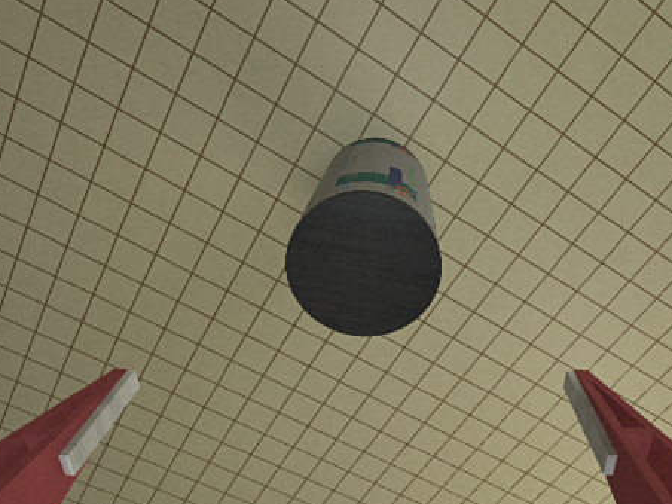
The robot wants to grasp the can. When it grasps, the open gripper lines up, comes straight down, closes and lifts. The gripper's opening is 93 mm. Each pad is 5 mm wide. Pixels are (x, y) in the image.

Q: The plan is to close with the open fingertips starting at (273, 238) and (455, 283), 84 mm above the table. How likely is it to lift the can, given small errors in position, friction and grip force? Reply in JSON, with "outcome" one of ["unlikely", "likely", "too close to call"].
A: {"outcome": "too close to call"}
